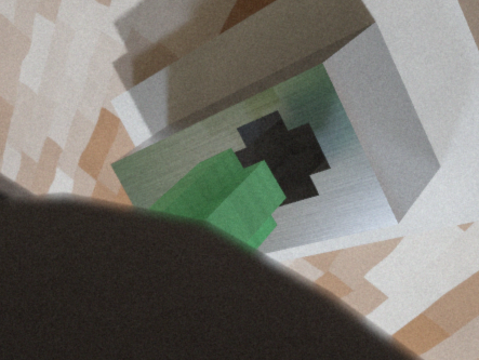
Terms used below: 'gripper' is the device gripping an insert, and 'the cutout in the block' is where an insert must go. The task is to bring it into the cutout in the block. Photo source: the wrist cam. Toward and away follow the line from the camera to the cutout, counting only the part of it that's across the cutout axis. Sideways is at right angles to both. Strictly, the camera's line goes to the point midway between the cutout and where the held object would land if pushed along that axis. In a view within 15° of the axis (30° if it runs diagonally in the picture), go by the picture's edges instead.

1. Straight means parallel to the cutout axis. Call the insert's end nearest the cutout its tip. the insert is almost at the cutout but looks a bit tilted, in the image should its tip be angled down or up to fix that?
its tip should be angled down.

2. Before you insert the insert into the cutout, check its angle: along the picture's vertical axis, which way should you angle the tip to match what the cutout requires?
Down

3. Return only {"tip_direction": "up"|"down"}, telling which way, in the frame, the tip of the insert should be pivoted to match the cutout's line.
{"tip_direction": "down"}

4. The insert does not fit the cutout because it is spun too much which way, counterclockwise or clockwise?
counterclockwise

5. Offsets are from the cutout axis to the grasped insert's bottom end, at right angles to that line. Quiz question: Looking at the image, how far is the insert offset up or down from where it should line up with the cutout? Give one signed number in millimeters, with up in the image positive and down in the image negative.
+0.7 mm

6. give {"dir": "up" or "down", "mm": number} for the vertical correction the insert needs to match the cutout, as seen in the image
{"dir": "down", "mm": 0.7}
